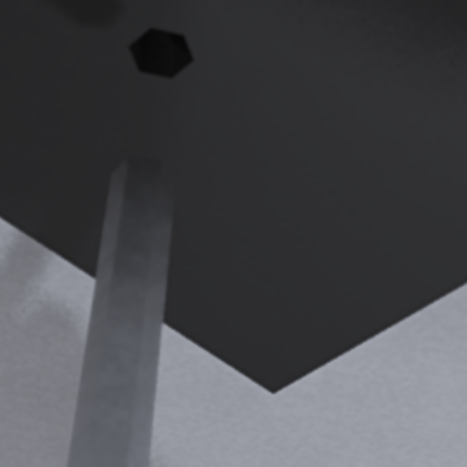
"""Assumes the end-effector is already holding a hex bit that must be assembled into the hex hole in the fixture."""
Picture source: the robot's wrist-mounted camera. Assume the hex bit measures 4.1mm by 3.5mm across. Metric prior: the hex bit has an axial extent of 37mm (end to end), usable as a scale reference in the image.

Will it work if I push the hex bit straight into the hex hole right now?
No. Twist the hex bit 9° clockwise, as seen from its back end. Then guide it straight in.
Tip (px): [144, 175]
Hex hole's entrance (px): [161, 53]
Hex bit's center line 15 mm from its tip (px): [119, 370]
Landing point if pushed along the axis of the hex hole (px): [158, 55]
